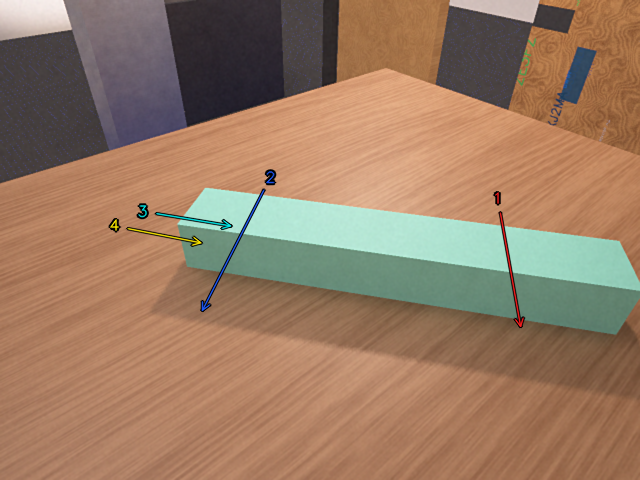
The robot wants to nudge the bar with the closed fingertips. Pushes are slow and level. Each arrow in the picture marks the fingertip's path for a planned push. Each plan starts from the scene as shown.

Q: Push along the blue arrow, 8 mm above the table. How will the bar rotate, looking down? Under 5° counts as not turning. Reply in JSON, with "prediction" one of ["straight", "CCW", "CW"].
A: {"prediction": "CCW"}

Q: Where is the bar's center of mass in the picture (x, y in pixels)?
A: (392, 254)

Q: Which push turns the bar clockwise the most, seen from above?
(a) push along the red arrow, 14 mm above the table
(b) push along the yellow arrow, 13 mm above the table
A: (a)
